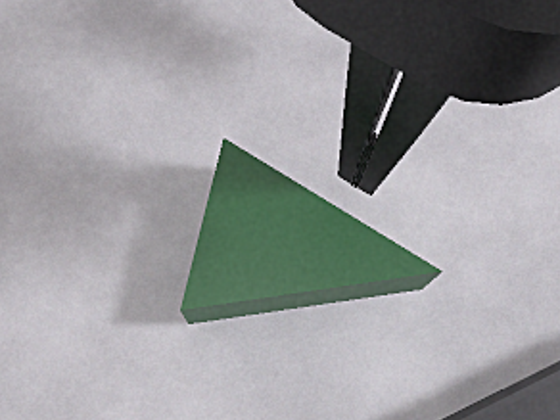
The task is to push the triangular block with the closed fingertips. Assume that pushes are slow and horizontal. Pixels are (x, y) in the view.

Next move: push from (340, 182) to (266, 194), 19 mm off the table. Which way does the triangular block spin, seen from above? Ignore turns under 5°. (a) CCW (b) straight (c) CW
a
